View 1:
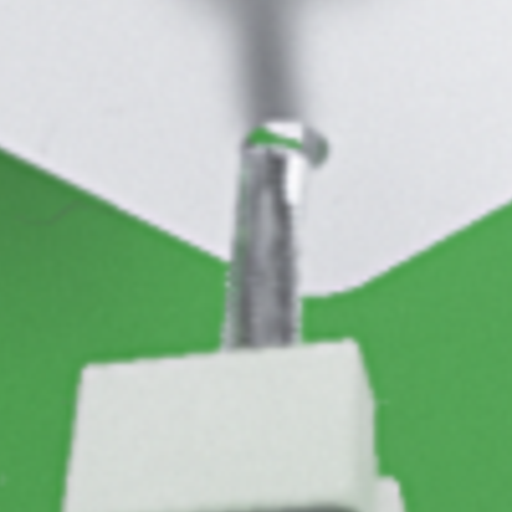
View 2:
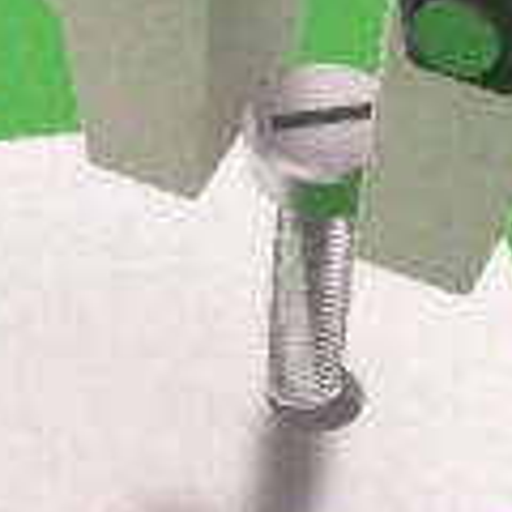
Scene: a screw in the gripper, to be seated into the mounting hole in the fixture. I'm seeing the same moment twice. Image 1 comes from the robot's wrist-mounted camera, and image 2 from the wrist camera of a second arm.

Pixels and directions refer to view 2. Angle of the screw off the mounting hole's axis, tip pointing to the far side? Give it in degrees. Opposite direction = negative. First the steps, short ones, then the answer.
Tip at (302, 379)
20 mm back along its center line: (322, 165)
If it were straight, that would be at (331, 150)
The difference has a component of 15.2 px to the near side
At about 11.66 px/mm, that's 15.2 / 11.66 = 1.3 mm
Its back end leans asin(1.3 / 20) = 4° that way, so its tip points to the far side
Final answer: +4
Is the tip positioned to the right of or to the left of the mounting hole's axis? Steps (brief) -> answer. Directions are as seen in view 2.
Tip at (302, 379), mounting hole at (315, 395)
Gap along the axis ≈ 1.6 mm
Pushed straight in, it lands at (300, 397)
Its miss has a component of 14.3 px left
Scale that way ≈ 15.83 px/mm
Offset = 14.3 / 15.83 = 0.9 mm
Final answer: Left
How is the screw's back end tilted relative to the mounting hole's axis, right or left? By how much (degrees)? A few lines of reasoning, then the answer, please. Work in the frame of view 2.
Tip at (302, 379)
20 mm back along its center line: (322, 165)
If it were straight, that would be at (331, 150)
The difference has a component of 7.2 px left
At about 17.17 px/mm, that's 7.2 / 17.17 = 0.4 mm
Its back end leans asin(0.4 / 20) = 1° that way, so its tip points right
Final answer: Left, 1 degree
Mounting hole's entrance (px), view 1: (284, 150)
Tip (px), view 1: (273, 164)
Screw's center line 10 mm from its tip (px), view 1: (264, 290)
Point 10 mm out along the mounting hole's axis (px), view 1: (285, 273)
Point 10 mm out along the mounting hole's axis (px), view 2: (329, 286)
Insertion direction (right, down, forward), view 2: [0.01, 0.70, 0.71]
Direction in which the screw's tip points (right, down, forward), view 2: [0.04, 0.66, 0.75]
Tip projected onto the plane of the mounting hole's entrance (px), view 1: (273, 145)
